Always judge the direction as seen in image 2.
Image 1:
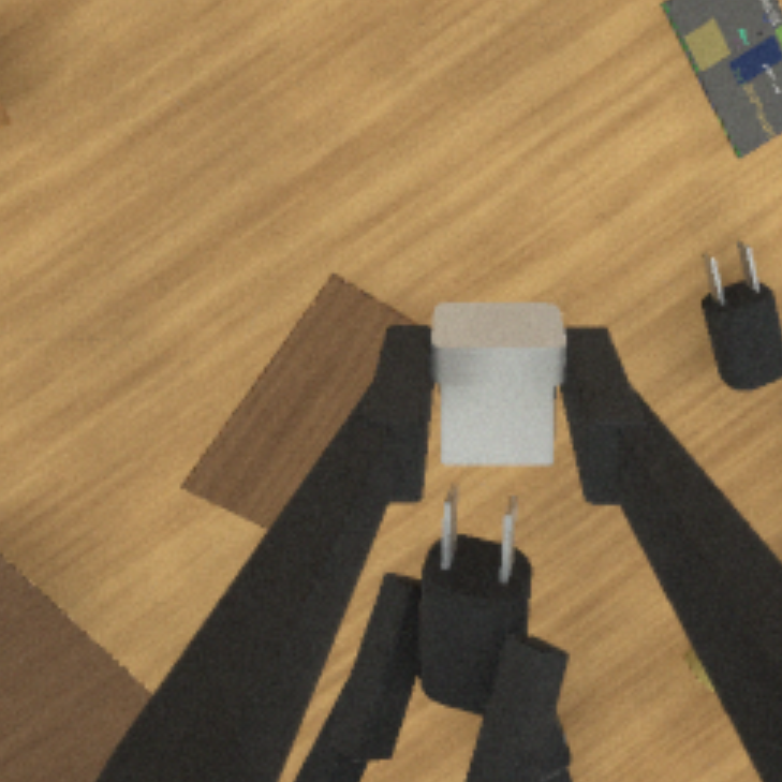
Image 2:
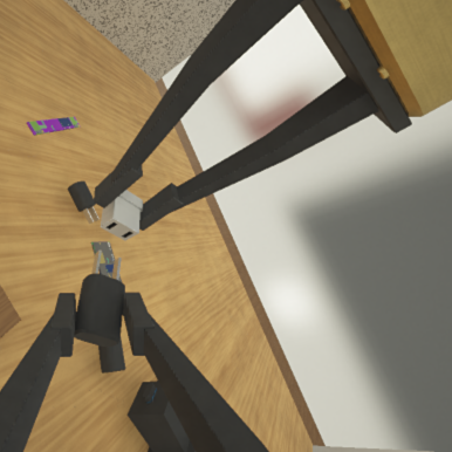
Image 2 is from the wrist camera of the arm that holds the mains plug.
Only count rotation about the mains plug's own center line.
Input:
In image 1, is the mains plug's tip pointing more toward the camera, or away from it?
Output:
Toward
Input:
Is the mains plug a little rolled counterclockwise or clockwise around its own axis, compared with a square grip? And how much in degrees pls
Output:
22.9 deg clockwise
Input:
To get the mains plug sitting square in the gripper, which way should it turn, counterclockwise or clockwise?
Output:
Counterclockwise
